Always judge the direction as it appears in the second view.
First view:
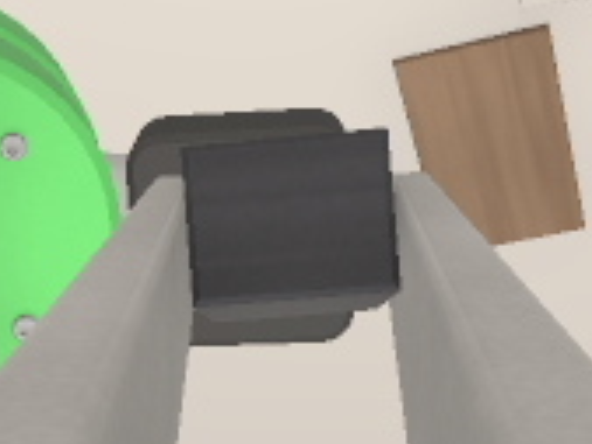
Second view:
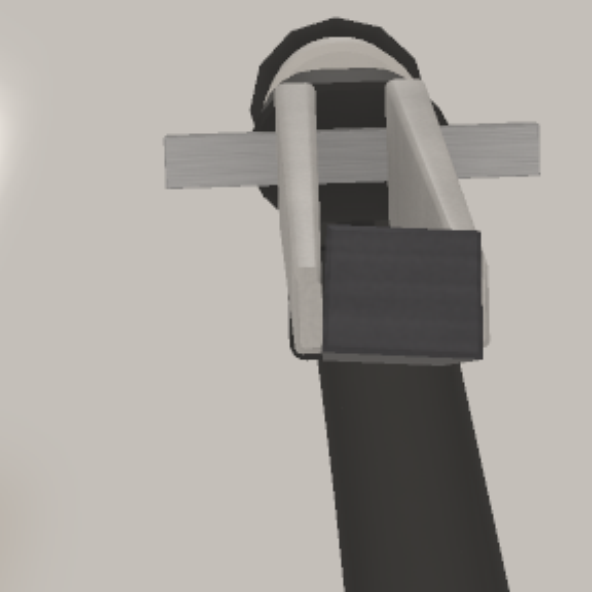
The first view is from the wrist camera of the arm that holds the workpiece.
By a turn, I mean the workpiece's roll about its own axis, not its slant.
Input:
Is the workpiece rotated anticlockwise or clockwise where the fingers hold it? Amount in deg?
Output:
Clockwise, 4 degrees
